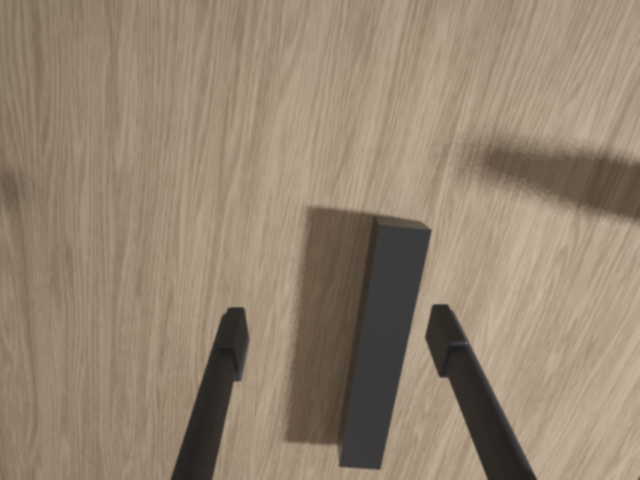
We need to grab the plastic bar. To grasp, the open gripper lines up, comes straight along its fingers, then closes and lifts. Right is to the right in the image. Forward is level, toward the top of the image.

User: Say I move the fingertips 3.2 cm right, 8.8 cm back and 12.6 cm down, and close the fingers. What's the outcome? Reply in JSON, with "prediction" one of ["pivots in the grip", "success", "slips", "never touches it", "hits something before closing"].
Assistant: {"prediction": "success"}
